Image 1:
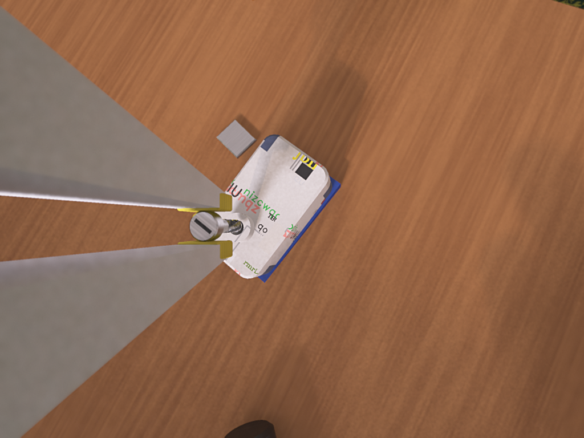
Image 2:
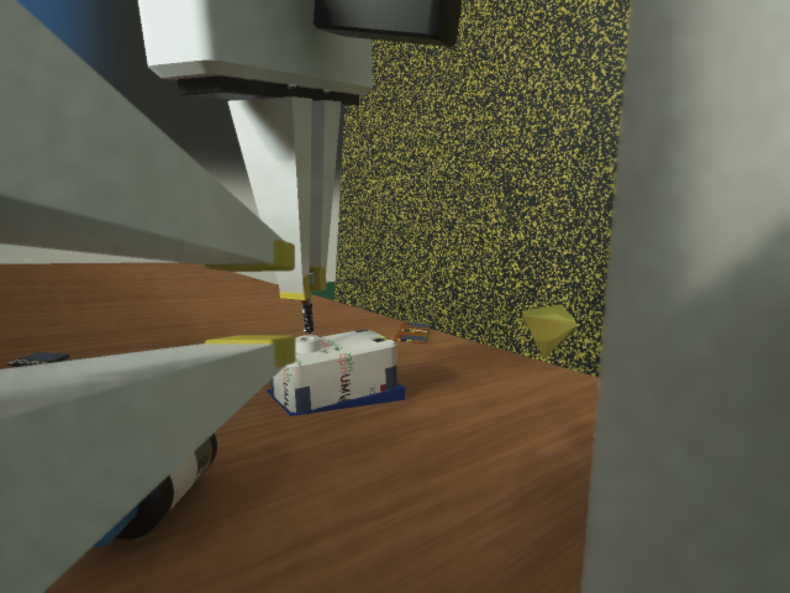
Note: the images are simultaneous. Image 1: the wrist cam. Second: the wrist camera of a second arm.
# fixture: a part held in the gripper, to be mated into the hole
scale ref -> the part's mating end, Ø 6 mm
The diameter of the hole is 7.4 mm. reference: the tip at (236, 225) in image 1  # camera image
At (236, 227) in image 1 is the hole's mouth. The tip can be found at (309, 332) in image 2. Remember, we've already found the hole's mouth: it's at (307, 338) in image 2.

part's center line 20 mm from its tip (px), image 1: (219, 226)
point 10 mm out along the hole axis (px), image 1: (228, 225)
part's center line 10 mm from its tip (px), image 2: (307, 315)
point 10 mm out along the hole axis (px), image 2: (306, 321)
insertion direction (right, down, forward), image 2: [0.03, 0.98, 0.21]
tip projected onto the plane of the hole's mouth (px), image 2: (309, 338)
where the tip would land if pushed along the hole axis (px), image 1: (239, 226)

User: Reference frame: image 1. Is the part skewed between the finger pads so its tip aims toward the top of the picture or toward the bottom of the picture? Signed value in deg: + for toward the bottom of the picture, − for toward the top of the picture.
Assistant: 0

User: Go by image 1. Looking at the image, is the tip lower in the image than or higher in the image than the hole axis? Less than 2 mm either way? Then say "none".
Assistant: none

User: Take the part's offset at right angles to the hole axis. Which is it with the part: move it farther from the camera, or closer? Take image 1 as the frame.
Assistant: Move it farther from the camera, 1.2 mm.

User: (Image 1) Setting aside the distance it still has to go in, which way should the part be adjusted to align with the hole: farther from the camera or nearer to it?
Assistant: Farther

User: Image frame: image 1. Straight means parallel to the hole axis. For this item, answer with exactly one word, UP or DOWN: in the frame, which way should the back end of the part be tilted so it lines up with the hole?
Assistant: UP

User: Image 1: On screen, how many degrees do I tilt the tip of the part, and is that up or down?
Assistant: 4°, down

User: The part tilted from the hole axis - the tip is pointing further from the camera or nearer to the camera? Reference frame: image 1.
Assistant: further

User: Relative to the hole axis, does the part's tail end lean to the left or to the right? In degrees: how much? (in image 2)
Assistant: left, 1 deg
